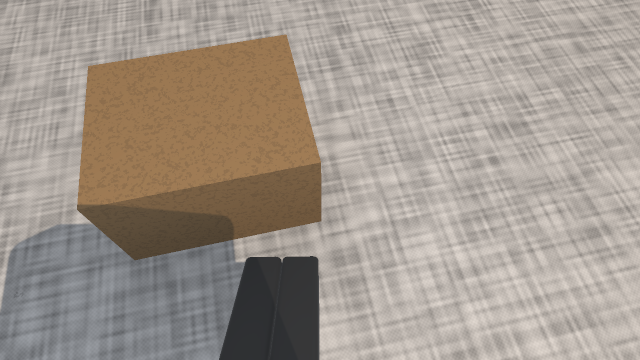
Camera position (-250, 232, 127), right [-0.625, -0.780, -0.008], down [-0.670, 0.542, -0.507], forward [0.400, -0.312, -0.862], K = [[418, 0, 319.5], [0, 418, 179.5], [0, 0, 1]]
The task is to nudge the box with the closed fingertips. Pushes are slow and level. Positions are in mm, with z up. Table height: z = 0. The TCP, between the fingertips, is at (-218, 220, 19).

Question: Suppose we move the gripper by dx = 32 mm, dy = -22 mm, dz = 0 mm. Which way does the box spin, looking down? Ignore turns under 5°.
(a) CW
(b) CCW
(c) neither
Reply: b
